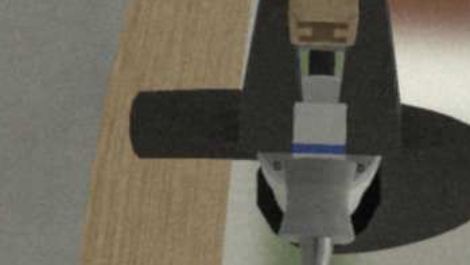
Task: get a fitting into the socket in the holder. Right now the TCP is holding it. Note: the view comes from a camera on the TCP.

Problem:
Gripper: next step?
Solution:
It's lined up and straight, so guide it straight in.
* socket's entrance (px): (322, 32)
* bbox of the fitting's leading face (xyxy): [296, 102, 344, 117]
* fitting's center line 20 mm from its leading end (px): (317, 201)
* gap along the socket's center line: 18.6 mm
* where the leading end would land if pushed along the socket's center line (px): (322, 32)
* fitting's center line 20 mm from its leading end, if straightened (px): (317, 201)
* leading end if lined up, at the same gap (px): (320, 110)
